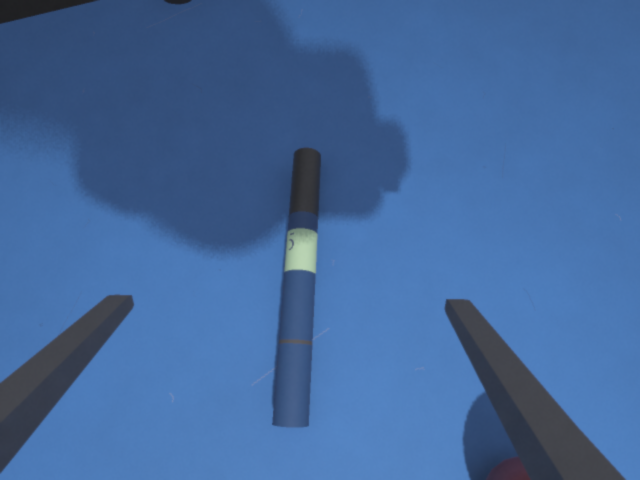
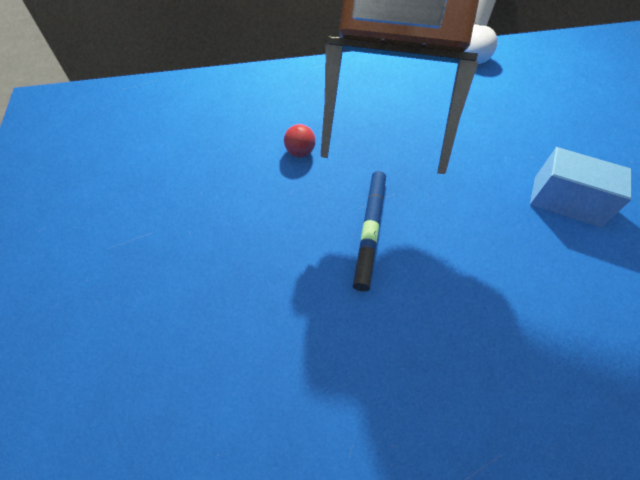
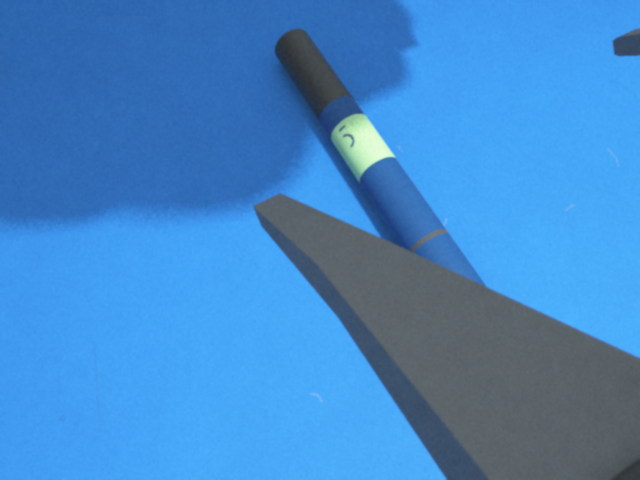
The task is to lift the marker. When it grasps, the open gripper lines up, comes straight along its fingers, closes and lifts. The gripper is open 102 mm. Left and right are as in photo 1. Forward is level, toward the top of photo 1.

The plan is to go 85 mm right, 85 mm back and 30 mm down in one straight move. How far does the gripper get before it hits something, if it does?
All the way
